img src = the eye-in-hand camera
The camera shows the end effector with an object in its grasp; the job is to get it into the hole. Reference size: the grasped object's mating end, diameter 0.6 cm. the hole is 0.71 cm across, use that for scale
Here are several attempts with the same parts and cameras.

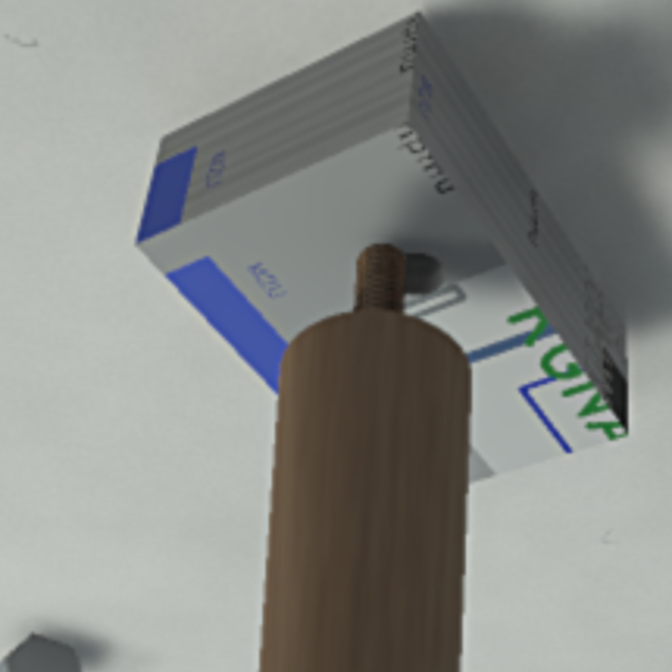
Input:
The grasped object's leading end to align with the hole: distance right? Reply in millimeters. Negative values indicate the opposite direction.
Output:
4
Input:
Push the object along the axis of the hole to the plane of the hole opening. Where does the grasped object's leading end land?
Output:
[382, 256]

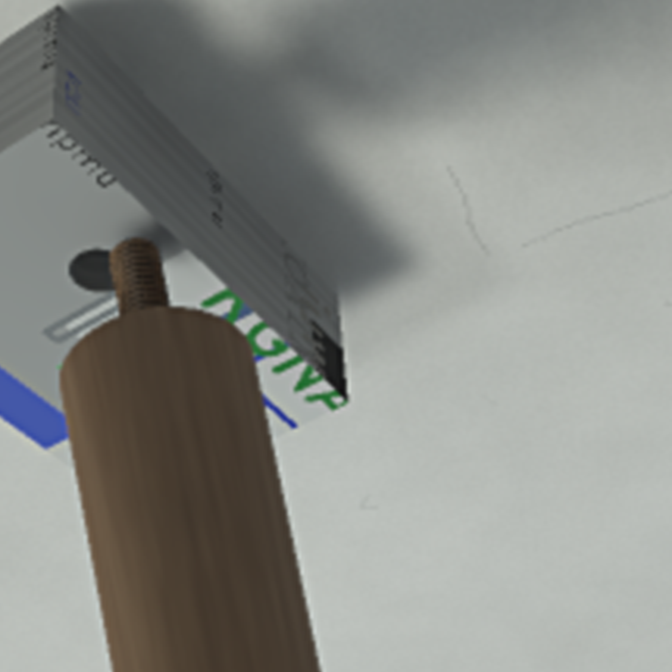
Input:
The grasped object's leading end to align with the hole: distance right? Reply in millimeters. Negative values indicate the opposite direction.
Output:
-4
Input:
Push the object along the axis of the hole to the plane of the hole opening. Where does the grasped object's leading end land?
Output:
[134, 247]

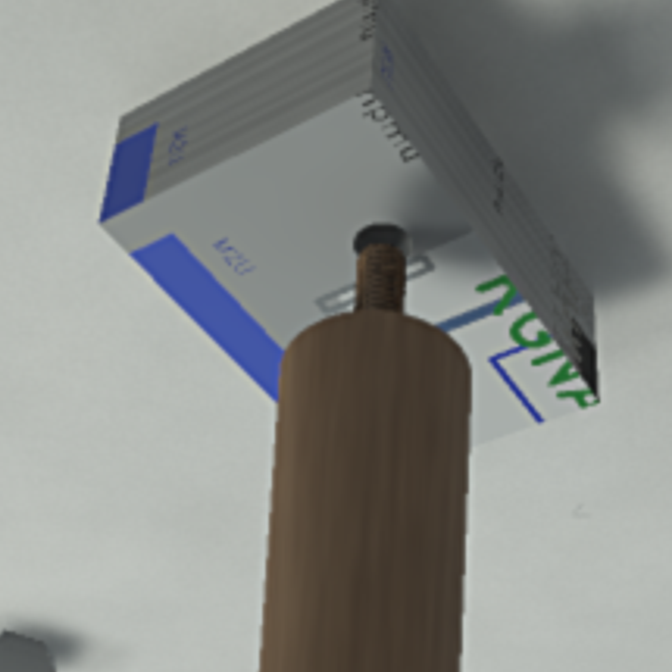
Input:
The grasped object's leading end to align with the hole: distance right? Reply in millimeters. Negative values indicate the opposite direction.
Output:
0
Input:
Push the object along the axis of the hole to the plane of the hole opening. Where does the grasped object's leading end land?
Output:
[382, 245]

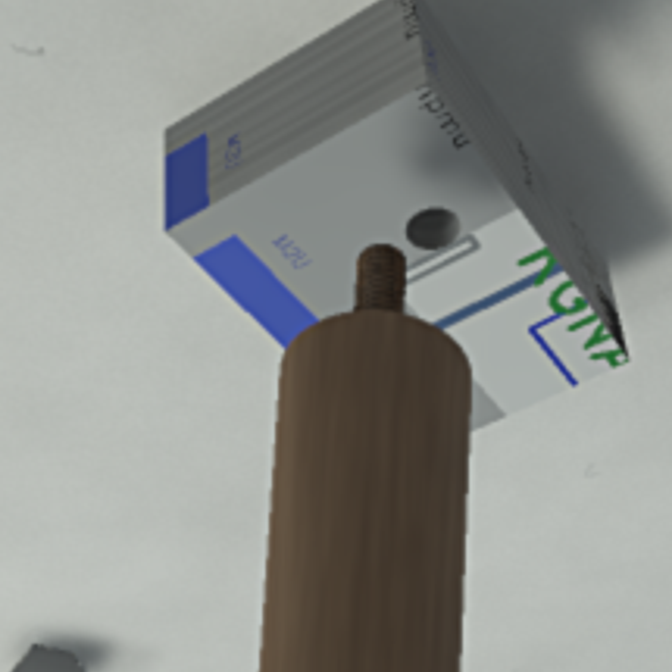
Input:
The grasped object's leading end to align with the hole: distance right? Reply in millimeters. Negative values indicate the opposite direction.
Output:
7
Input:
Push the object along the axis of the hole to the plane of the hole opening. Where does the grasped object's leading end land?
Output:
[373, 187]

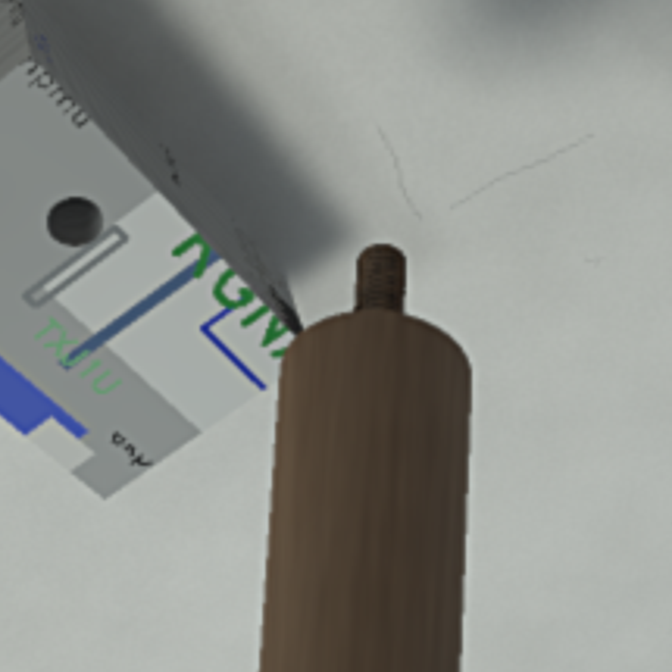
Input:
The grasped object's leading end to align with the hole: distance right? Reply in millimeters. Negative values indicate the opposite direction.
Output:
-34
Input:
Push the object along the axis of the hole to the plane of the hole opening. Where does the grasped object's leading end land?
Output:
[343, 171]

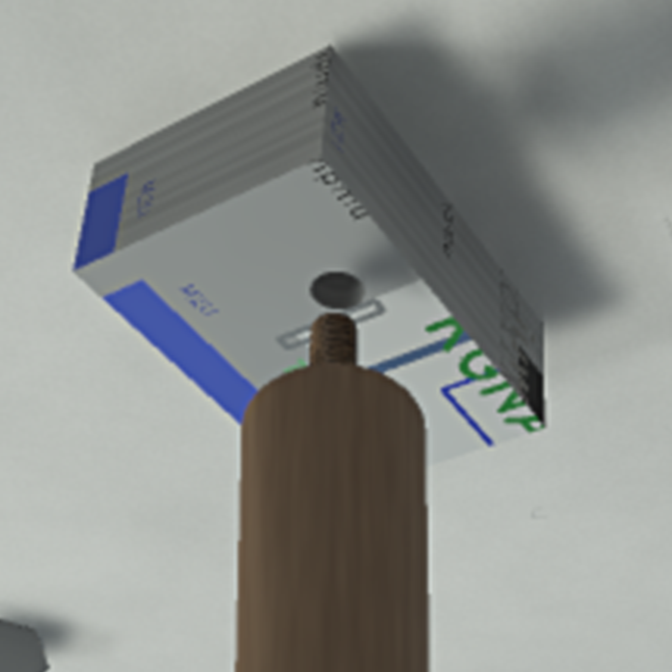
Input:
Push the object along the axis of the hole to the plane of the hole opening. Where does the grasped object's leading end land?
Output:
[337, 281]

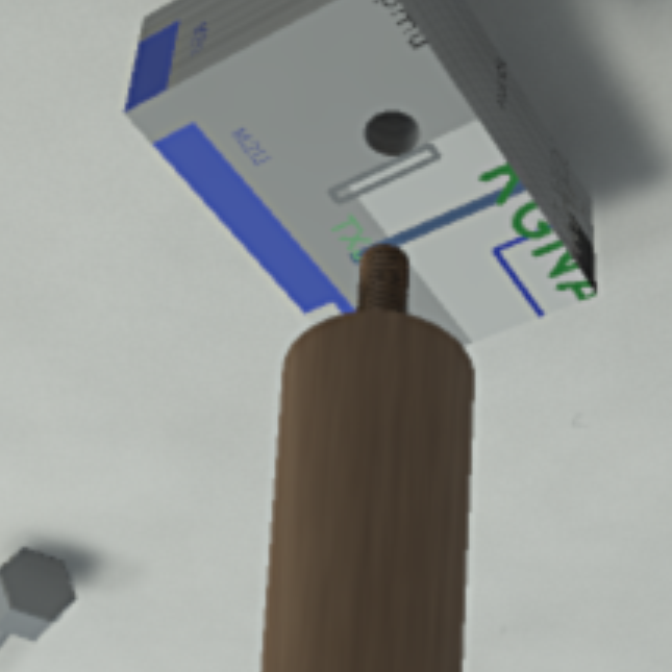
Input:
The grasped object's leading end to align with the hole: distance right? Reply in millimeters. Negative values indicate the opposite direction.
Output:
0
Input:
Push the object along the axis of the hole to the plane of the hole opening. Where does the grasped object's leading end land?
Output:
[391, 136]

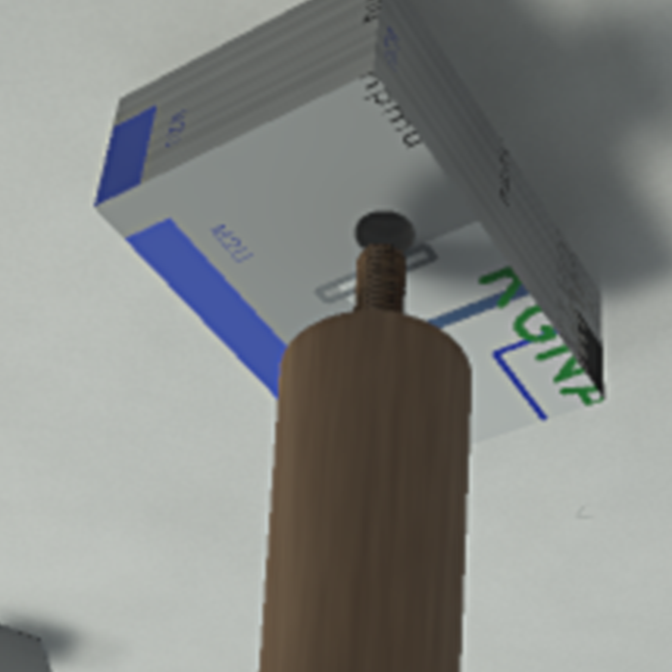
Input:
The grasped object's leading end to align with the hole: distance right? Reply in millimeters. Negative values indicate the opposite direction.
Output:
0
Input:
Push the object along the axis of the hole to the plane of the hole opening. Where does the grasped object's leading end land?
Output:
[382, 257]
